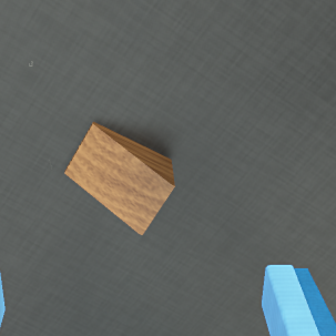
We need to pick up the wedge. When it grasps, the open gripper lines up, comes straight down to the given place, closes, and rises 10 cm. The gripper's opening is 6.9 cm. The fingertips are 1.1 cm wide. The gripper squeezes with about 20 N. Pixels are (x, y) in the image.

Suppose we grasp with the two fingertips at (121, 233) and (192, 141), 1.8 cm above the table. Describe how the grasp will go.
It's held firmly, and lifts cleanly.
